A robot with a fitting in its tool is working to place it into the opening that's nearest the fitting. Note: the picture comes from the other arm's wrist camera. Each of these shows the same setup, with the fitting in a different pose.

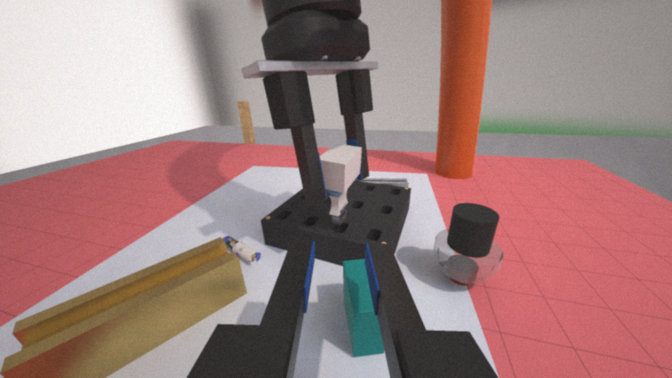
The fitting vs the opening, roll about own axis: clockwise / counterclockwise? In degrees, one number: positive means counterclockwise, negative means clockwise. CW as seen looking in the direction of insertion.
+0.4
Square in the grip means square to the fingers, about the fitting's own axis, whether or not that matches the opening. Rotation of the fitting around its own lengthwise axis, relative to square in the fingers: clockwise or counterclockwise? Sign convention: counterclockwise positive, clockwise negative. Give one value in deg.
+20.0
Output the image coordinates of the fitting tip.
(338, 219)
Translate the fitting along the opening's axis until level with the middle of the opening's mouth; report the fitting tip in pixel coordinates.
(338, 226)

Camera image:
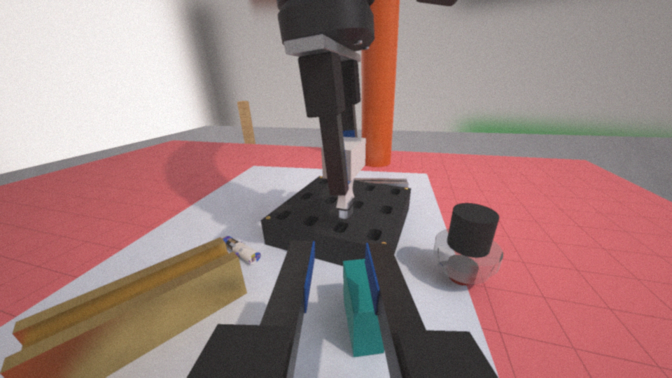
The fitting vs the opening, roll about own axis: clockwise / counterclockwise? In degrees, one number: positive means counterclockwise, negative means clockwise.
+2.0
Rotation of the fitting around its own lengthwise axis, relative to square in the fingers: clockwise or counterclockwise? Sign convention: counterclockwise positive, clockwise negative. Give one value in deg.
-7.3
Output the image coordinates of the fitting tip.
(345, 214)
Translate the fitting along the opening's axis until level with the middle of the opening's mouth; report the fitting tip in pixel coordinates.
(345, 228)

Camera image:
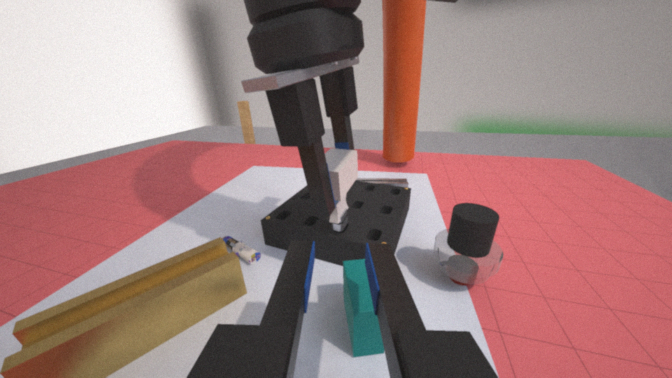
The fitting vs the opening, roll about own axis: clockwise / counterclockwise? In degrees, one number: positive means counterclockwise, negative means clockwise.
0.0
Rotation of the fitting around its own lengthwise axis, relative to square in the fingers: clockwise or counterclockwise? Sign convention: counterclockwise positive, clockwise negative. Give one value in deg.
0.0
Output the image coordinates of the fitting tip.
(340, 225)
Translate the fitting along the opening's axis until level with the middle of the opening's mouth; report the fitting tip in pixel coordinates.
(340, 231)

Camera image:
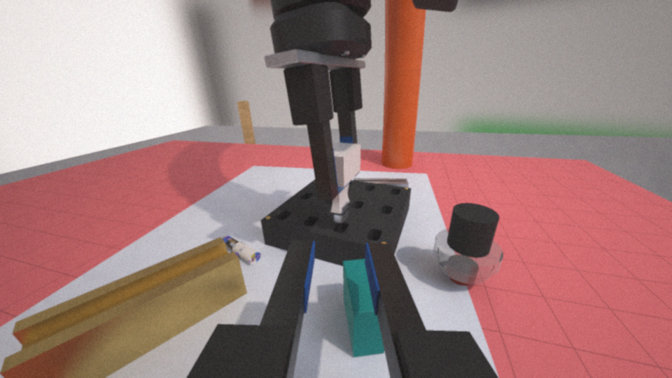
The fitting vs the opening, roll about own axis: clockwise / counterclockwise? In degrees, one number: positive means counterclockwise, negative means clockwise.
0.0
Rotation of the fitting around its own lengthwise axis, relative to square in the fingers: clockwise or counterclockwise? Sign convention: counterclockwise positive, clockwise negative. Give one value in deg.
0.0
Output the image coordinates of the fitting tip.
(340, 218)
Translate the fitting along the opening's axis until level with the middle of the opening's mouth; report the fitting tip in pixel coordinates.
(341, 227)

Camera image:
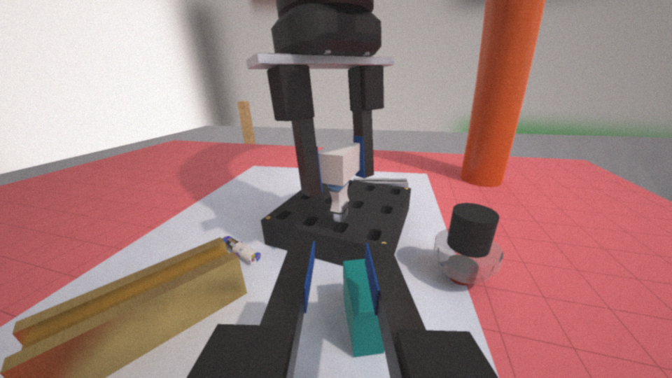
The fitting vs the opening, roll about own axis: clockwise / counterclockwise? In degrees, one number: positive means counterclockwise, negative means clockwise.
0.0
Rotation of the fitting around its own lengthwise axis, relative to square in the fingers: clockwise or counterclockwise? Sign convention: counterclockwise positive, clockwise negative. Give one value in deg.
+29.4
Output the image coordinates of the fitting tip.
(340, 217)
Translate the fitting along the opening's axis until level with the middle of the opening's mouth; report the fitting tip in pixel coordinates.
(340, 227)

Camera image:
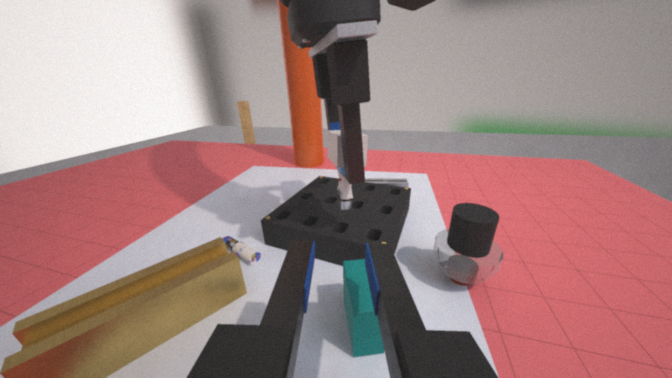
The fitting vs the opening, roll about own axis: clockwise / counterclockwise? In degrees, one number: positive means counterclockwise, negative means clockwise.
+36.1
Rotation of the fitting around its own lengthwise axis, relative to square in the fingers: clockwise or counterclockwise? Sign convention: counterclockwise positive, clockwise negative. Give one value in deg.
-0.1
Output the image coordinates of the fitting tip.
(344, 206)
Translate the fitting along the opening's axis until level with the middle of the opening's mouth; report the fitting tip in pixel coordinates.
(344, 226)

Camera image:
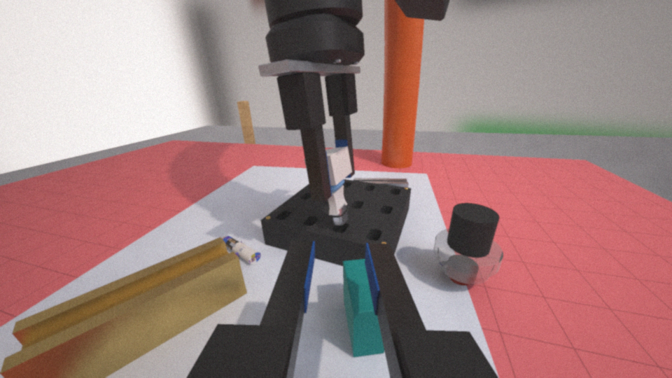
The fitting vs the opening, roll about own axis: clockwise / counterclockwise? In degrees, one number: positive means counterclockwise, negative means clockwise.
+1.6
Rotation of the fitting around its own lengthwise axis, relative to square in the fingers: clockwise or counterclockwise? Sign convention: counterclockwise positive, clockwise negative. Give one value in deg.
+3.1
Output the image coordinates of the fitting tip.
(341, 221)
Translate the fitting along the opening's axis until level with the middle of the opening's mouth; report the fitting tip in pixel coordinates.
(341, 227)

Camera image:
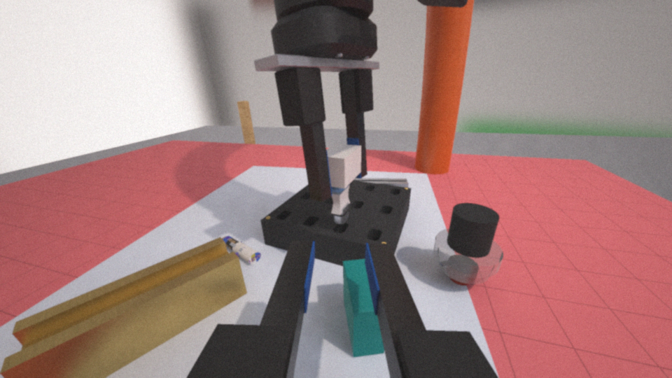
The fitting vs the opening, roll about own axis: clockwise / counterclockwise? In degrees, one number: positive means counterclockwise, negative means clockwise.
0.0
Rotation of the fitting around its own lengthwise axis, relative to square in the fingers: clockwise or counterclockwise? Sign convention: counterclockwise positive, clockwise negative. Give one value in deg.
+12.9
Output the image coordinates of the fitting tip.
(341, 219)
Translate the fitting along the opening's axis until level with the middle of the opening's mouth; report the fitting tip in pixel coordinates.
(341, 227)
